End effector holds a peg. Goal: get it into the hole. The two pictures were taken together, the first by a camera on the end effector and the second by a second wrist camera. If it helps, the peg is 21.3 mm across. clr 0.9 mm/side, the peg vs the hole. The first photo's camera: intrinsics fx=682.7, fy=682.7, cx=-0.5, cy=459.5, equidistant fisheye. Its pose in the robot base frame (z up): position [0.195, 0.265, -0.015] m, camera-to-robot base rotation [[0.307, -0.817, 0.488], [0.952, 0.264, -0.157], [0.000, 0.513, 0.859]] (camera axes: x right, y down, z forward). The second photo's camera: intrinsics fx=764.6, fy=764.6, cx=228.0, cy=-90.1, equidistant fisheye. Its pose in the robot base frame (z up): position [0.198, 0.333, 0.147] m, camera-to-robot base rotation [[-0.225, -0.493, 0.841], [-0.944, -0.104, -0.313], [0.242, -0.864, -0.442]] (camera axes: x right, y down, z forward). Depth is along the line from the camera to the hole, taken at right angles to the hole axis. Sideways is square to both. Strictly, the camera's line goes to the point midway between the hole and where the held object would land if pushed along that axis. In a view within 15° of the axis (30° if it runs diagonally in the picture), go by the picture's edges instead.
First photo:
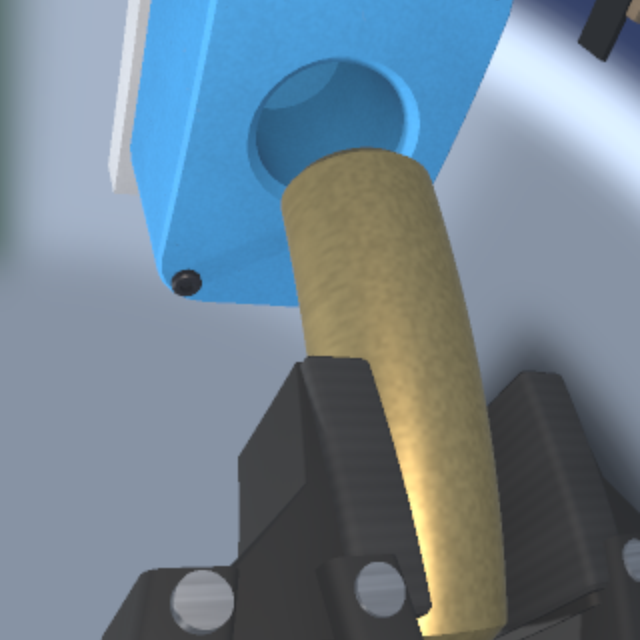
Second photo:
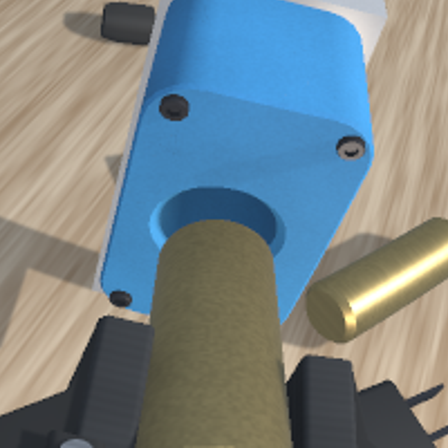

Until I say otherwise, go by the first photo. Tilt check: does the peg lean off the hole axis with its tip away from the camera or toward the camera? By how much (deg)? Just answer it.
Toward, 14°
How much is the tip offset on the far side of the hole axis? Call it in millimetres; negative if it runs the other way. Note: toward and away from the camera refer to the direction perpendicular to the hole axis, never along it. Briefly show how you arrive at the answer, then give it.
The first photo: tip at (353, 185), hole at (336, 138)
The second photo: tip at (215, 261), hole at (217, 232)
Let g be the gap along the axis, d the offset away from the first photo's camera, and s the offset to the right in the first photo
s ≈ -1.3 mm
In the first photo it looks 6.5 mm out along the axis: 0.64 g + 0.77 d + 0.01 s = 6.5
In the second photo it looks 5.6 mm out along the axis: 0.77 g - 0.52 d + 0.37 s = 5.6
Solving: g = 8.7 mm, d = 1.2 mm
So: 1.2
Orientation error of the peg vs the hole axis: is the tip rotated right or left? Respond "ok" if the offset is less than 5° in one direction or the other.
Right
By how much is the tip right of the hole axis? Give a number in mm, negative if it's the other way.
-1.3
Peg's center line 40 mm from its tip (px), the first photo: (409, 484)
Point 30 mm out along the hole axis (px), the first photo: (420, 289)
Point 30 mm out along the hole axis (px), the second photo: (201, 362)
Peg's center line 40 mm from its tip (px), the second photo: (212, 411)
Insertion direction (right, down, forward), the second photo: [0.08, -0.44, 0.90]
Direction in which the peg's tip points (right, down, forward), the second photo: [0.00, -0.13, 0.99]
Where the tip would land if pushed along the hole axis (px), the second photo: (219, 227)
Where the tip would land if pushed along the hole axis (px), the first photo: (332, 148)
